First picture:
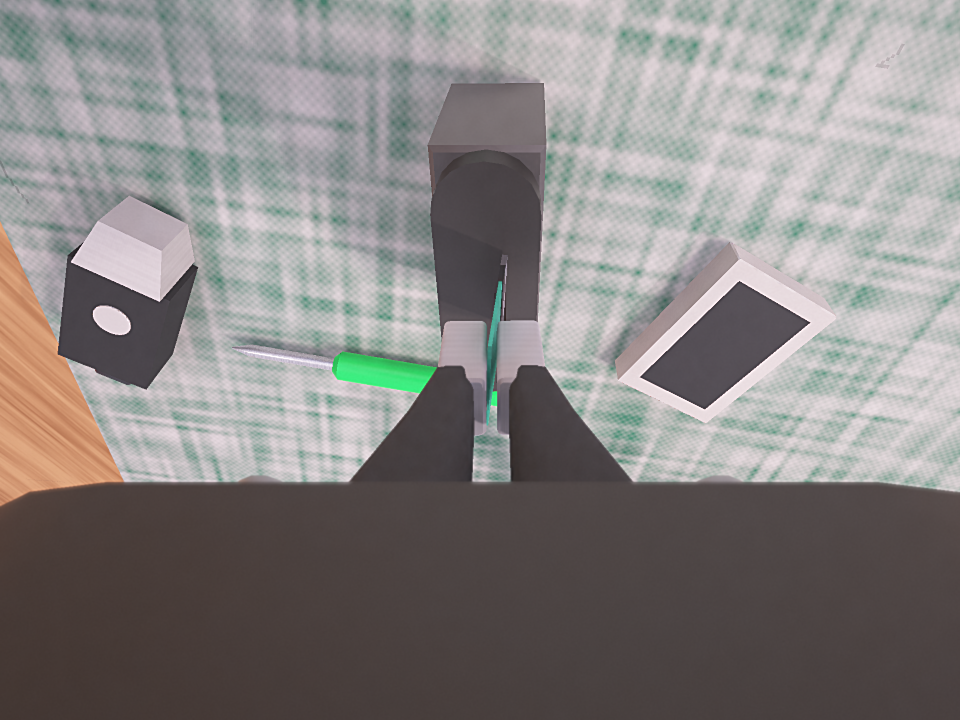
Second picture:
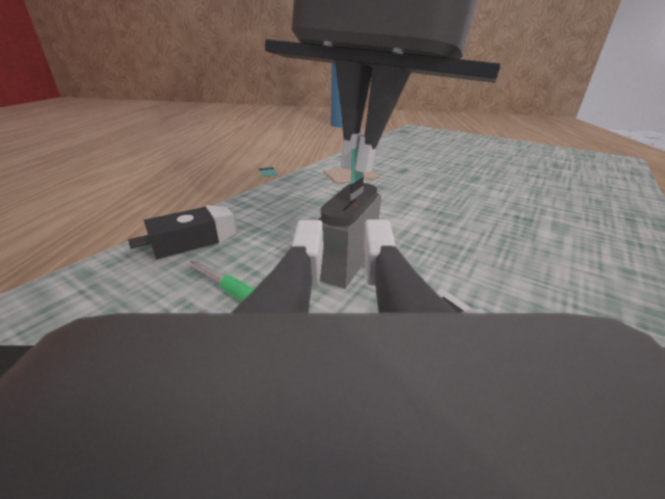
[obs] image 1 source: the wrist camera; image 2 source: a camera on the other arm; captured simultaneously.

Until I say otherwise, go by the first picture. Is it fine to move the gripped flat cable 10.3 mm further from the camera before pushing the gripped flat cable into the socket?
Not yet. Tilt the gripped flat cable's back end 2.3° to the right and 2.3° further from the camera, pivoting on its leading end. Turn it 2.8° anticlockwise, as seen from its back end. Then make that move, and slide it straight in.

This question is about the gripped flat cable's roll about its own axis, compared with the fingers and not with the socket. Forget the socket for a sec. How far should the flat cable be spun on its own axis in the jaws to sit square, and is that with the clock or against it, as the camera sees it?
2.7 degrees against the clock

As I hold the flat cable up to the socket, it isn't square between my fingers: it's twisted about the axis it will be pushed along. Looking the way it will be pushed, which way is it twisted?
Clockwise
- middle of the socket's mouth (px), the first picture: [500, 328]
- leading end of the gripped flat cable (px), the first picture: [502, 292]
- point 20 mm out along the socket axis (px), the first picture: [495, 393]
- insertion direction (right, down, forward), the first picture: [0.07, -0.65, 0.75]
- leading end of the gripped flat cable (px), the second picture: [356, 195]
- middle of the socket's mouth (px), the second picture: [349, 204]
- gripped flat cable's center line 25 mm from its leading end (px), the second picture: [358, 154]
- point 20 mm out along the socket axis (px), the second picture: [350, 170]
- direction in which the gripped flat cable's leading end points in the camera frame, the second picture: [-0.01, 0.88, 0.47]
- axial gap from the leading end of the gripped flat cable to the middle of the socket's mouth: 1.4 mm
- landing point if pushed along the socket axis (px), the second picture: [356, 198]
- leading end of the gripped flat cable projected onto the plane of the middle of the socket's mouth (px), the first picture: [502, 288]

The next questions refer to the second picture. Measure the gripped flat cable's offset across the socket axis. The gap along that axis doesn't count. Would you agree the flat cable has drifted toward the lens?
No

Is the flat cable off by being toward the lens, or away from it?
Away from the lens, 9.4 mm.
